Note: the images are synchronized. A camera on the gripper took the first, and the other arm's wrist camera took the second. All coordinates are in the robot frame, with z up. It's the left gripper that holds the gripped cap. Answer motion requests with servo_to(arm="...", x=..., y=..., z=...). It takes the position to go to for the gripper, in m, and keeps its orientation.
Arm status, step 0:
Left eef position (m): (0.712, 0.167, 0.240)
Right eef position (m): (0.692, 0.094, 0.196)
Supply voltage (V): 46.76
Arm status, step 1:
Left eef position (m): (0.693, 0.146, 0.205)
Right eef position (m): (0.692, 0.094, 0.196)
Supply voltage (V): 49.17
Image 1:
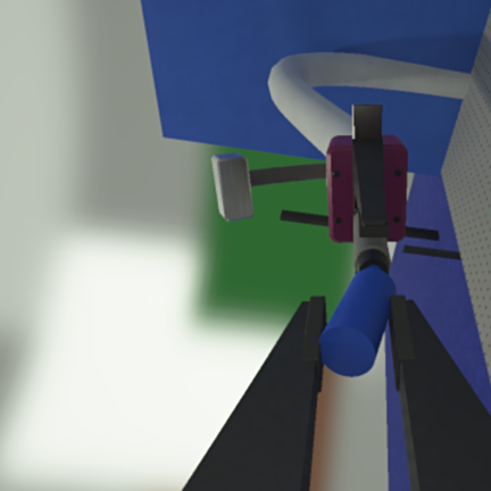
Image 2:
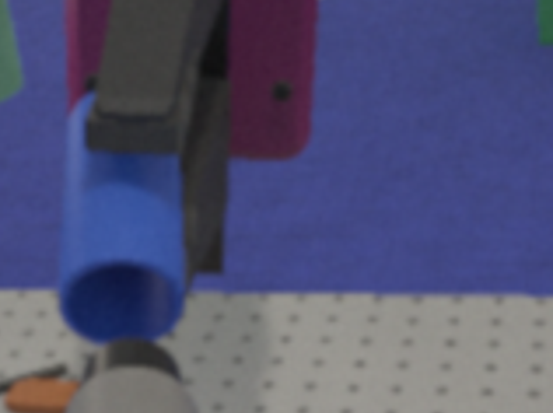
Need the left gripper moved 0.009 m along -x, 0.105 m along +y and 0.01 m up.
servo_to(arm="left", x=0.684, y=0.251, z=0.215)
